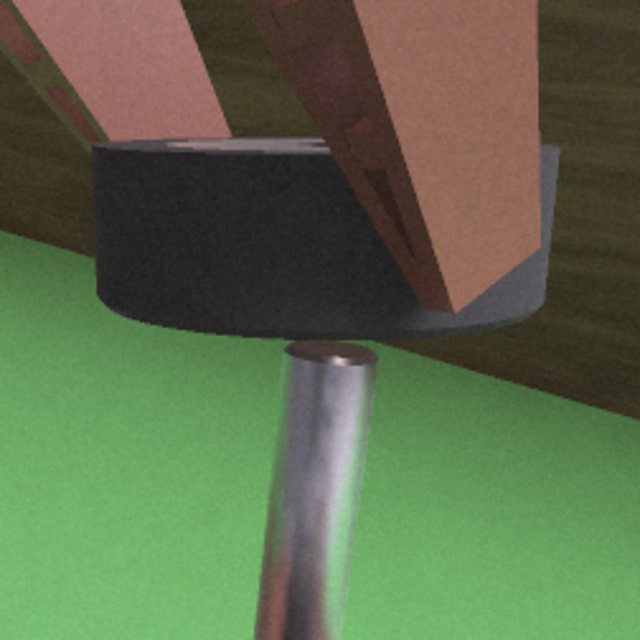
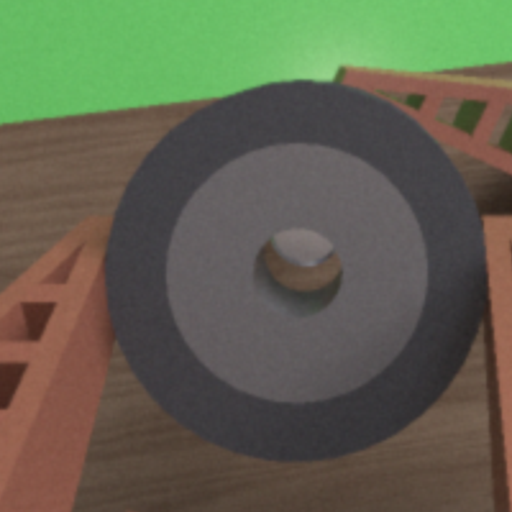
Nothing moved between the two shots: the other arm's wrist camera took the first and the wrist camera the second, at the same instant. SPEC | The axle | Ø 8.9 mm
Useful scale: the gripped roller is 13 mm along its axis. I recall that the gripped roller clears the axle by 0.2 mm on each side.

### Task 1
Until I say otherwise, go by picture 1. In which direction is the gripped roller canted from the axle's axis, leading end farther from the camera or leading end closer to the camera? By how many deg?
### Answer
0°
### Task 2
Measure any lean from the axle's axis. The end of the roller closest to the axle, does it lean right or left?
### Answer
It leans right.
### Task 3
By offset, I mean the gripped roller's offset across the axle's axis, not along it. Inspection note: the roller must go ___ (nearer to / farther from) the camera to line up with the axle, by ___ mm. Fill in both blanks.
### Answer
Farther from, 1.0 mm
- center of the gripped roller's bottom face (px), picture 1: [316, 300]
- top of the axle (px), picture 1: [331, 348]
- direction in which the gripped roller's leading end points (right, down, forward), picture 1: [0.00, 0.93, 0.37]
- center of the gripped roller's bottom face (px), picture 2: [304, 250]
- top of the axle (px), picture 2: [306, 229]
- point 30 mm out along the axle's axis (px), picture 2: [302, 258]
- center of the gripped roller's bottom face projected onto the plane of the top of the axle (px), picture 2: [305, 247]
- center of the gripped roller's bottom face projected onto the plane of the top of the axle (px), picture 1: [311, 348]
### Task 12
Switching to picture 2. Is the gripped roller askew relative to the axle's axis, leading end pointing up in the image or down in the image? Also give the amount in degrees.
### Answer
4° up
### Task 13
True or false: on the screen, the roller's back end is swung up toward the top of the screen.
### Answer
False
